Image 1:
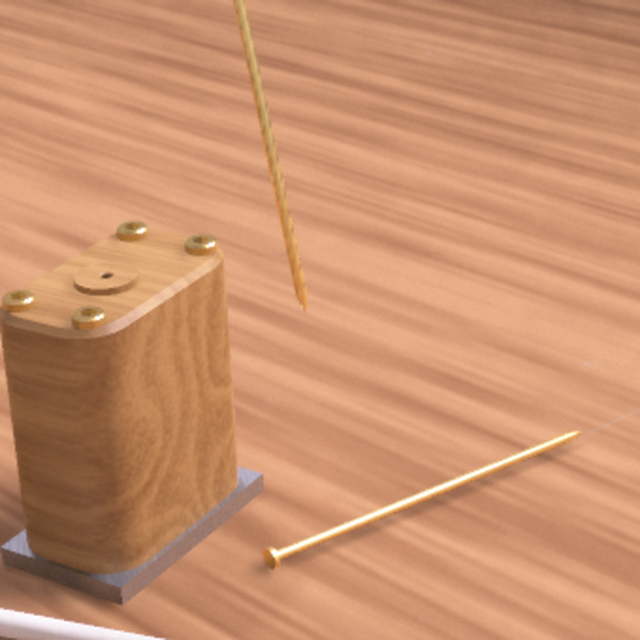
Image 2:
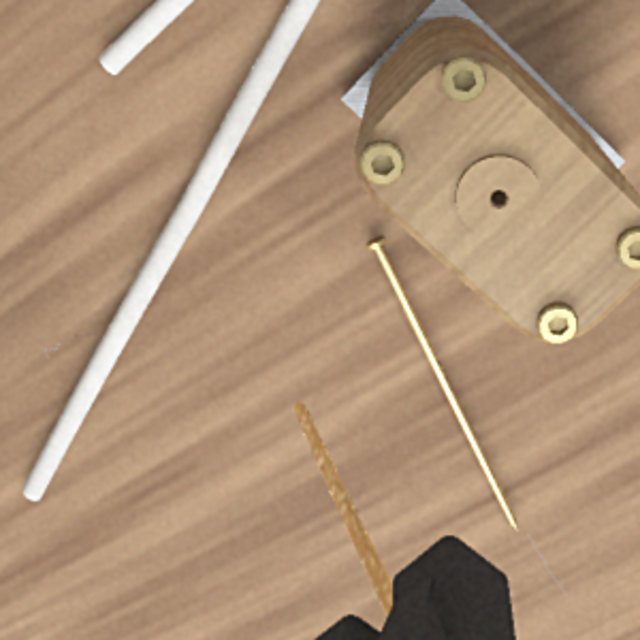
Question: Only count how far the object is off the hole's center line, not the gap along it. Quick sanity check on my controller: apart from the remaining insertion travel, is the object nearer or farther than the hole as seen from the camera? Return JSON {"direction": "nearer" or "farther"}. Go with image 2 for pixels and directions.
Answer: {"direction": "farther"}
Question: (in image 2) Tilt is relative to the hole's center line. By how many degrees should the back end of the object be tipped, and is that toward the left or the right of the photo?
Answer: 15°, toward the left.
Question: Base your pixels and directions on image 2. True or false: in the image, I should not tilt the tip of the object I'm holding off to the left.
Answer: True
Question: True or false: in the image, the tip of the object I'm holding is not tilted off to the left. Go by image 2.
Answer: False
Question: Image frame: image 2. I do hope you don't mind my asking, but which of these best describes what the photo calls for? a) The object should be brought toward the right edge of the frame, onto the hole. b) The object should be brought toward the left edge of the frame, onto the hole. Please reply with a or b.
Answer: a
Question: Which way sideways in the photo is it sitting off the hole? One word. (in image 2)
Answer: left
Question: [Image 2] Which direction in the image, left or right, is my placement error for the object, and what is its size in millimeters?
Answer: Left, 28.2 mm
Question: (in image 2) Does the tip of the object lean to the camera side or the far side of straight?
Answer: It leans to the far side, by 7°.
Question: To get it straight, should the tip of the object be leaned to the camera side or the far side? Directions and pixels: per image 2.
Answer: Lean it 7° to the camera side.
